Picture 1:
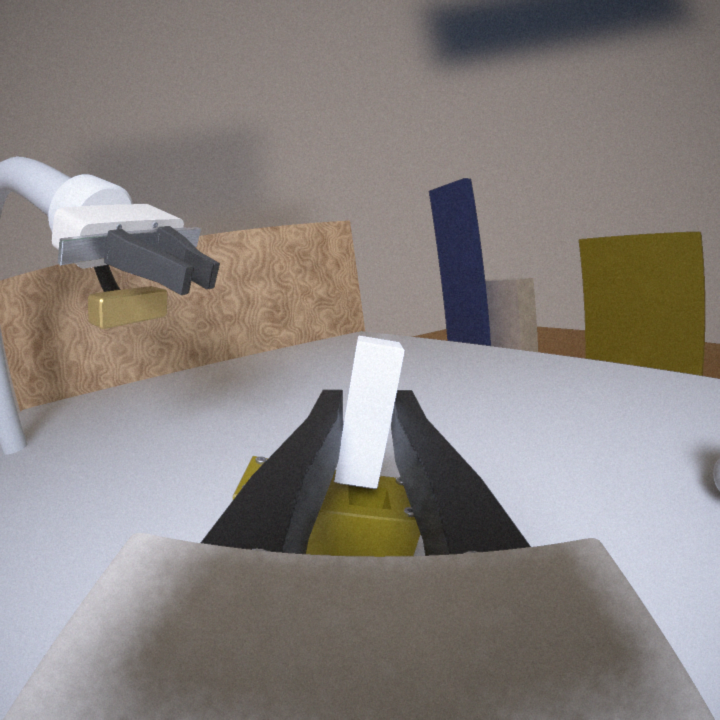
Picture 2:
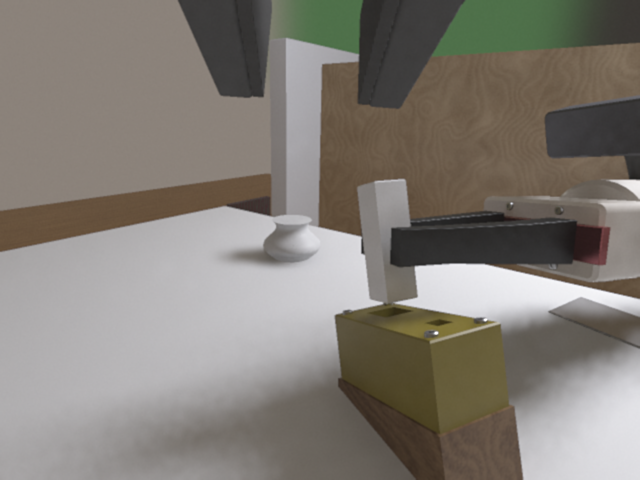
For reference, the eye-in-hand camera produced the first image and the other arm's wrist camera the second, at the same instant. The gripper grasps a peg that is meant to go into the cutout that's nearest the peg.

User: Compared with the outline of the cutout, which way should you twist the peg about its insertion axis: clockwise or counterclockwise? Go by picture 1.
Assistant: Twist it counterclockwise.
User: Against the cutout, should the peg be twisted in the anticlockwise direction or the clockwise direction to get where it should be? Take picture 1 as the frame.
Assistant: anticlockwise
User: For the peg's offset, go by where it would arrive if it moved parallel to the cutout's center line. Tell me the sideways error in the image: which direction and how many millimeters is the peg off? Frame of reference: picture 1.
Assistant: Left, 7.4 mm
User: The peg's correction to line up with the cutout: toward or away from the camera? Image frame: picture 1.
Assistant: Toward
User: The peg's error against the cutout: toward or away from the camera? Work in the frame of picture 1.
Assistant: Away
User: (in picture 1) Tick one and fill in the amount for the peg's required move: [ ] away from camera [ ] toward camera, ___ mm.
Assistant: Toward camera, 0.9 mm
